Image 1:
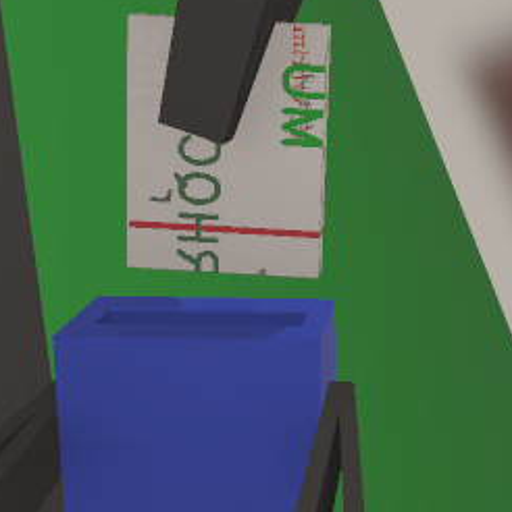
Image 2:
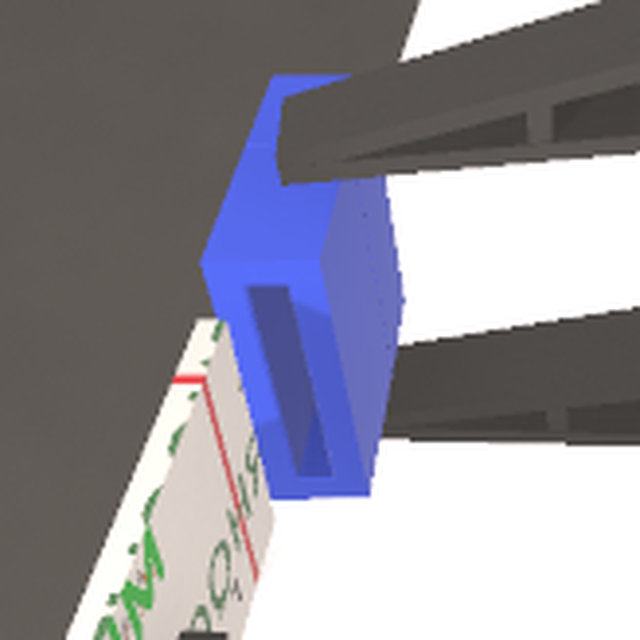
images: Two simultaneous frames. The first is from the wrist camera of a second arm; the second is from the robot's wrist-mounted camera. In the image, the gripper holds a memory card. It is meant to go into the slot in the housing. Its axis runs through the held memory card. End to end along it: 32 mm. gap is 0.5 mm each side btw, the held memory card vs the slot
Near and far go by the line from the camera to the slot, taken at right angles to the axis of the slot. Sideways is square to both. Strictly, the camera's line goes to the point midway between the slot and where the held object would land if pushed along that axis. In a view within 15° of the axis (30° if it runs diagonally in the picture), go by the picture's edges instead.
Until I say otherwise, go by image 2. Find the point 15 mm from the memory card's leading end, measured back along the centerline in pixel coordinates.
[179, 604]
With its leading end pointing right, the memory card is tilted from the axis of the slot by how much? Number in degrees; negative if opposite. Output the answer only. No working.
1.5
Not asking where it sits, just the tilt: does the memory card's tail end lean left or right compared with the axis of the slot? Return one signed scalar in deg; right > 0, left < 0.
-1.5
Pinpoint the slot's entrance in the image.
[292, 390]
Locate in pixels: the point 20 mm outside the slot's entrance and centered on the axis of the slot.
[229, 628]
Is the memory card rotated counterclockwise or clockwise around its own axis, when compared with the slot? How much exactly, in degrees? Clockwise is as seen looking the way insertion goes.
Clockwise, 0.3°
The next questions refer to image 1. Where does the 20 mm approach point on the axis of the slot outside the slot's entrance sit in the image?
[196, 159]
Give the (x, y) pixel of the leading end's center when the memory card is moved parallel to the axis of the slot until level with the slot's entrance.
[226, 304]
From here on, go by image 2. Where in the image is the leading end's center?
[240, 424]
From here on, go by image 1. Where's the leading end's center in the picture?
[225, 269]
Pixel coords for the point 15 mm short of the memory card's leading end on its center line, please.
[227, 155]
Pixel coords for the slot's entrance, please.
[202, 316]
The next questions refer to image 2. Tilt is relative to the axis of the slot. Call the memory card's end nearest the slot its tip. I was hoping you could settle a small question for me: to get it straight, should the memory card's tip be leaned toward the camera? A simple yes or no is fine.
Yes
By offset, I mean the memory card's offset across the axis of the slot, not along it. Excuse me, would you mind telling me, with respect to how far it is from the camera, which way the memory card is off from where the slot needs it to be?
Too near the camera
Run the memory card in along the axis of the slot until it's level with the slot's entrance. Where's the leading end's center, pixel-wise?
[254, 376]
